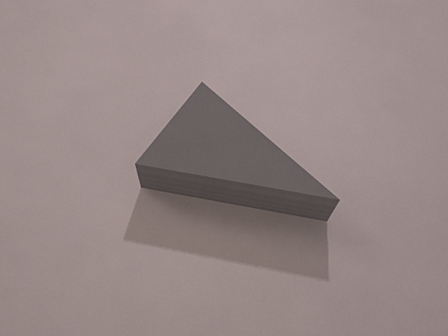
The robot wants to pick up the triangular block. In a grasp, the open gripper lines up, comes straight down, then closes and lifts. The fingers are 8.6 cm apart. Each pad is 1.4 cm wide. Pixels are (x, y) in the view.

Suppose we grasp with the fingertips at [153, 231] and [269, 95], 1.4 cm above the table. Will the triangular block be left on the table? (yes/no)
no
